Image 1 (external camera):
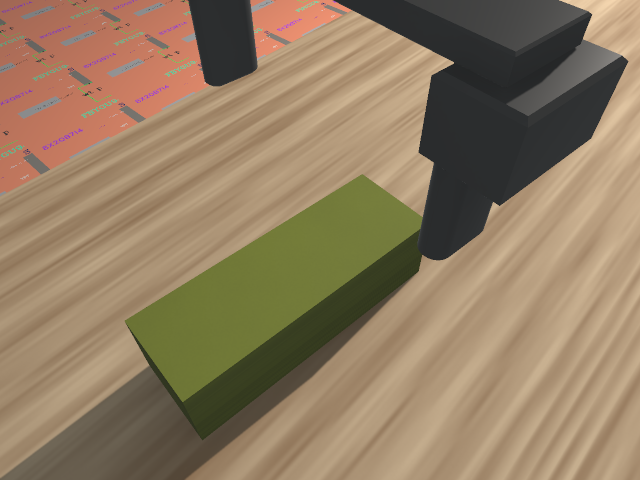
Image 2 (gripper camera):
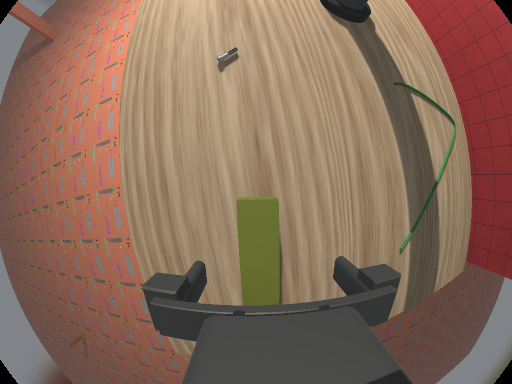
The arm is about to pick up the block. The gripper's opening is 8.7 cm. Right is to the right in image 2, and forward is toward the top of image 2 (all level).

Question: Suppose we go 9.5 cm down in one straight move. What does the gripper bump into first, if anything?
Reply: The table
